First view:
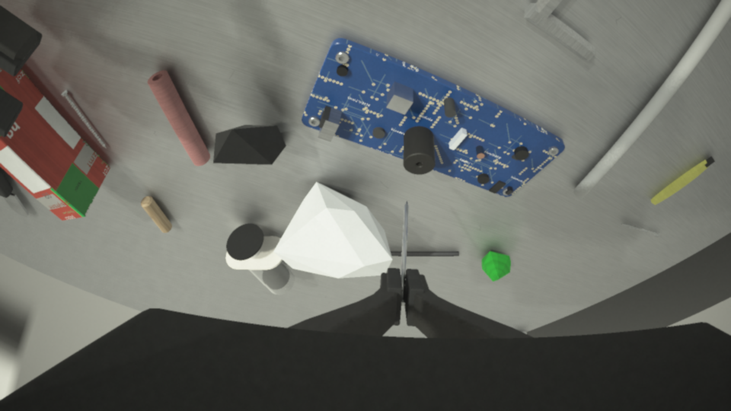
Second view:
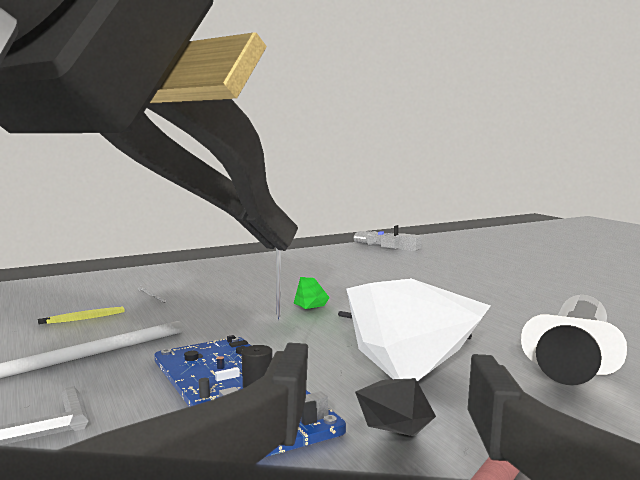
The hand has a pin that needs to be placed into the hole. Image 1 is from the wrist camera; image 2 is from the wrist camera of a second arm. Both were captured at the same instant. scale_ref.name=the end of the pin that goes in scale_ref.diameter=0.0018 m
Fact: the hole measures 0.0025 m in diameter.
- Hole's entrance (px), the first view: (419, 164)
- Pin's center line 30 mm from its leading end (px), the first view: (403, 267)
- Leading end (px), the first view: (406, 200)
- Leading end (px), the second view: (278, 320)
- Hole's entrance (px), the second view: (256, 349)

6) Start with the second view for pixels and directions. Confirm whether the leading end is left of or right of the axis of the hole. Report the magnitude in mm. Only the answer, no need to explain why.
Right, 10 mm

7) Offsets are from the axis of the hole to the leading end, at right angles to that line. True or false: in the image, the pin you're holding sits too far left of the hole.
False
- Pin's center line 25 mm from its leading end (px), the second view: (278, 263)
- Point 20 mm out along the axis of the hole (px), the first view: (419, 204)
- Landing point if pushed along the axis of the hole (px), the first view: (407, 179)
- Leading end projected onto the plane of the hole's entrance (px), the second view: (279, 345)
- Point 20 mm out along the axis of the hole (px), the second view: (255, 304)

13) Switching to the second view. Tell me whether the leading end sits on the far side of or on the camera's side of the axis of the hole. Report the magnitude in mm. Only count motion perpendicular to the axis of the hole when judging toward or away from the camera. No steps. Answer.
Far side, 4 mm
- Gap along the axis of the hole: 11 mm

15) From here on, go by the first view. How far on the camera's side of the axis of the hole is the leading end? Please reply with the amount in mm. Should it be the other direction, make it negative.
-9

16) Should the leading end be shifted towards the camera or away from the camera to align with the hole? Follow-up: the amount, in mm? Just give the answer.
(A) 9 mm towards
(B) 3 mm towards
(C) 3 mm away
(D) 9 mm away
A
